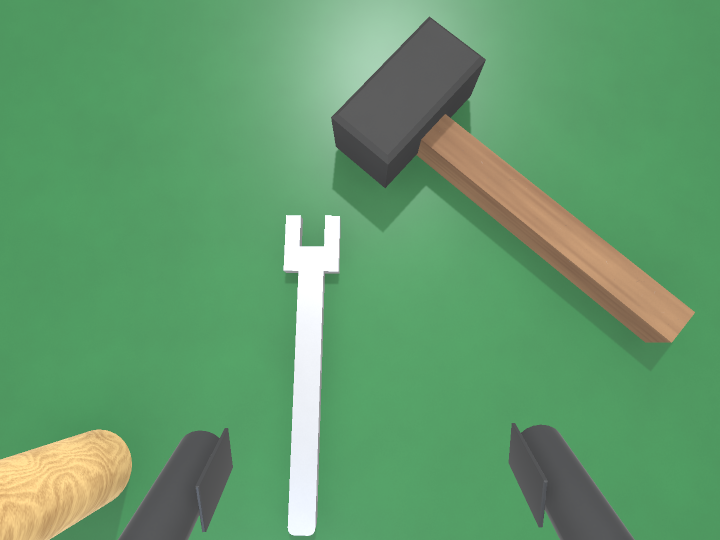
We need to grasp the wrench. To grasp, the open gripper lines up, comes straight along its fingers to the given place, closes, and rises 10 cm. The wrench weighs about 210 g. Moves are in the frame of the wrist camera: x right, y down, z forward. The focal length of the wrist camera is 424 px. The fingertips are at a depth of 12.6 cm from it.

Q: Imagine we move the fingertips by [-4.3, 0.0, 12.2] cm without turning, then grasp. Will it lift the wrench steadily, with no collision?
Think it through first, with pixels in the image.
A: Open fingertips: [220, 360] and [361, 357]
Their height above the table: 0.6 cm
Way in: clear.
The fingers overlap it by 0.6 cm from their tips.
Width at the pads: 1.5 cm
Once gripped, the pads press on it head-on.
Weight: about 210 g
Center of mass: [309, 350]
The pads can hold that.
Answer: Yes.

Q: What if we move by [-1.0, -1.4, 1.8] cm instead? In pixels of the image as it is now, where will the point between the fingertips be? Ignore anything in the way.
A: [337, 382]

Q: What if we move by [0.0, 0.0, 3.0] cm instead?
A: [367, 412]

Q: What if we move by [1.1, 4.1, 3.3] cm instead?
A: [398, 518]

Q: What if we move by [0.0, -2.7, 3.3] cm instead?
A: [367, 336]

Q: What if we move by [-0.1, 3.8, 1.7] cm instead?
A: [365, 538]

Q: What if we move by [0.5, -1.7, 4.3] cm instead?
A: [378, 357]

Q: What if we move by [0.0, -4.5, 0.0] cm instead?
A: [369, 292]
